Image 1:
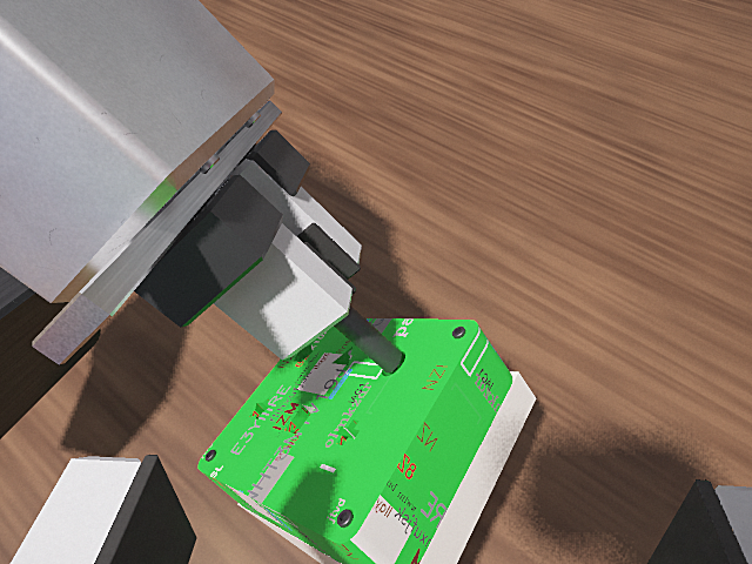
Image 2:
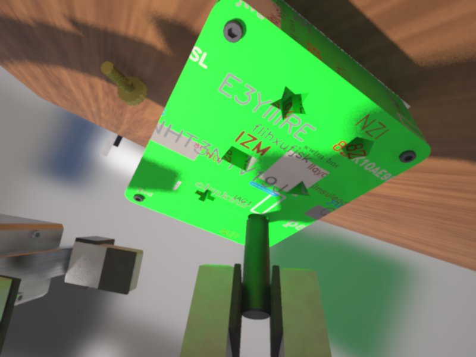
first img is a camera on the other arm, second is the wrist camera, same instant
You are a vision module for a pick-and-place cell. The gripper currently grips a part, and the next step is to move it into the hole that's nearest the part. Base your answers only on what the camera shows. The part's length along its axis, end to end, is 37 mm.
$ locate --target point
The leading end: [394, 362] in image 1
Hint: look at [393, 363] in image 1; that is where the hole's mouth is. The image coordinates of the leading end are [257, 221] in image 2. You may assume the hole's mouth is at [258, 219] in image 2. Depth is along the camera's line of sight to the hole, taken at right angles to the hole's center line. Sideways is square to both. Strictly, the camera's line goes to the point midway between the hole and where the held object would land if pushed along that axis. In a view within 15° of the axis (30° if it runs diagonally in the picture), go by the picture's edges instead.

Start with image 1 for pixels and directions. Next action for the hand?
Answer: Swing the part's rear end 8° right and 6° closer to the camera, pivoting on its leading end. Twist it 35° clockwise, as seen from its rear end. Shift the part 0.6 mm farther from the camera. Then push it straight in.
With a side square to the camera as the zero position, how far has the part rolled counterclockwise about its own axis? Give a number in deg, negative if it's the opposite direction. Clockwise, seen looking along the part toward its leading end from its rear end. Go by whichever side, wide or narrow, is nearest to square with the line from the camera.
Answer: -31
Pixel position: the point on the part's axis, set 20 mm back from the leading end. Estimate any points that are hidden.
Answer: [346, 319]
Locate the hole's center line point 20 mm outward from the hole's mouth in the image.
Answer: [356, 317]
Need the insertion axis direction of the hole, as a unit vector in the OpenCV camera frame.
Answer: [0.54, 0.72, 0.43]
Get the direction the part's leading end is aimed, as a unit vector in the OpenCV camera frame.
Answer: [0.68, 0.65, 0.34]
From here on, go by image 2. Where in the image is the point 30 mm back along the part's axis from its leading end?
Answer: [256, 291]
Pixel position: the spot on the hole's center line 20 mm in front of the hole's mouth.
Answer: [256, 266]
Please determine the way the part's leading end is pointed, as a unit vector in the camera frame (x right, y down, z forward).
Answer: [0.07, -0.62, 0.78]
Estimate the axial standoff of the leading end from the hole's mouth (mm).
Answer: 0.7 mm
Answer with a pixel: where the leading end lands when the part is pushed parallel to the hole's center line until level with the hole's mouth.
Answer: [257, 219]
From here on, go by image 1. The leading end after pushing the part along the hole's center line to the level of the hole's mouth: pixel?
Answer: [395, 363]
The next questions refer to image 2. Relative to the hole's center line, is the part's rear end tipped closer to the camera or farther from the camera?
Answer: closer
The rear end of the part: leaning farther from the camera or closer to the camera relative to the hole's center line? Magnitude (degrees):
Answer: closer, 10°
